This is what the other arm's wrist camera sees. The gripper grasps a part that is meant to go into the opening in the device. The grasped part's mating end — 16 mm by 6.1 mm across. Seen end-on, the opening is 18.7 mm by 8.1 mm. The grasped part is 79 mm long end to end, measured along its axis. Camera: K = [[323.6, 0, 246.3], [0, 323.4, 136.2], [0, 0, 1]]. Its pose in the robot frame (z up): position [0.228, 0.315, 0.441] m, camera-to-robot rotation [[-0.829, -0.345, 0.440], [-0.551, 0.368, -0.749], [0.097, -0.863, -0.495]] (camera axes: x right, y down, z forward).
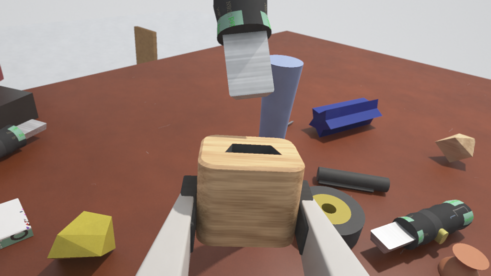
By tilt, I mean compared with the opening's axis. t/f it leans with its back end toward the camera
false
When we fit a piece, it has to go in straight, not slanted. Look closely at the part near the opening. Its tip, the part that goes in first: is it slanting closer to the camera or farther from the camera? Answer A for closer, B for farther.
A
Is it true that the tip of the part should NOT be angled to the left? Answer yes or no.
no
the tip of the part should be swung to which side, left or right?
left
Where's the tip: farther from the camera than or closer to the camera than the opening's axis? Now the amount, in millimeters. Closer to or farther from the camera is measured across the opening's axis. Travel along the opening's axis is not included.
15 mm farther
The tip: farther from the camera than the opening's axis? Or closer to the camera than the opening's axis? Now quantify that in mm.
15 mm farther
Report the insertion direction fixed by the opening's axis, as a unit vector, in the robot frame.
[-0.11, 0.13, -0.99]
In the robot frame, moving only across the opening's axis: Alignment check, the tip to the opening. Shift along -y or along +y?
+y
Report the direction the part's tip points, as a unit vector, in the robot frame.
[-0.49, 0.39, -0.78]
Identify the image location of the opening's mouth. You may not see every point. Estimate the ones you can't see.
[252, 148]
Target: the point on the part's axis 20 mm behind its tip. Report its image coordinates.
[245, 43]
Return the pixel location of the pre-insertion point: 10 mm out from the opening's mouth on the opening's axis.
[255, 120]
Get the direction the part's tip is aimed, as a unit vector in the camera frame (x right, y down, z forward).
[0.12, 0.98, -0.13]
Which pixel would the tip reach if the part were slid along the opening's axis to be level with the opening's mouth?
[248, 132]
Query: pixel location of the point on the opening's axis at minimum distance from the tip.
[256, 107]
